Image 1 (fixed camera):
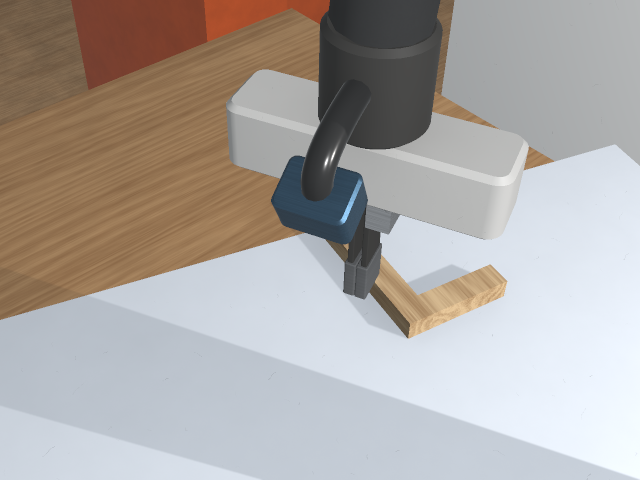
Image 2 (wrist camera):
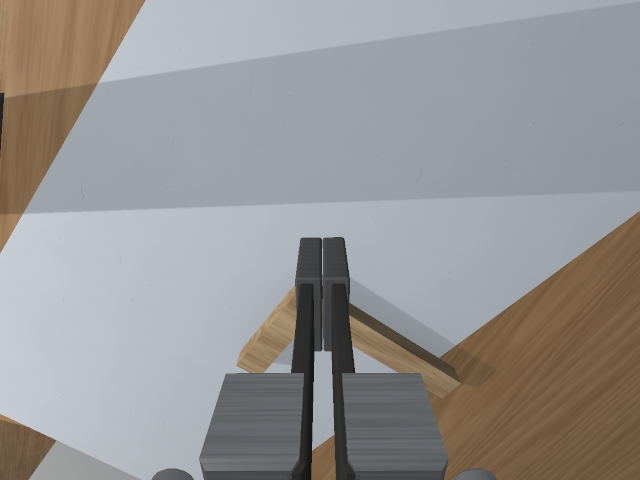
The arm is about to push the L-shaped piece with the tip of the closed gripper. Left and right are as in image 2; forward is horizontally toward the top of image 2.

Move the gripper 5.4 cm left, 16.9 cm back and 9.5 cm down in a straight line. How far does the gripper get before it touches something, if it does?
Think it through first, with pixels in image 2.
Path of the gripper's tip: (322, 270) to (250, 398)
Height above the table: 12.4 cm to 2.9 cm
Nothing is in the way.
Answer: All the way
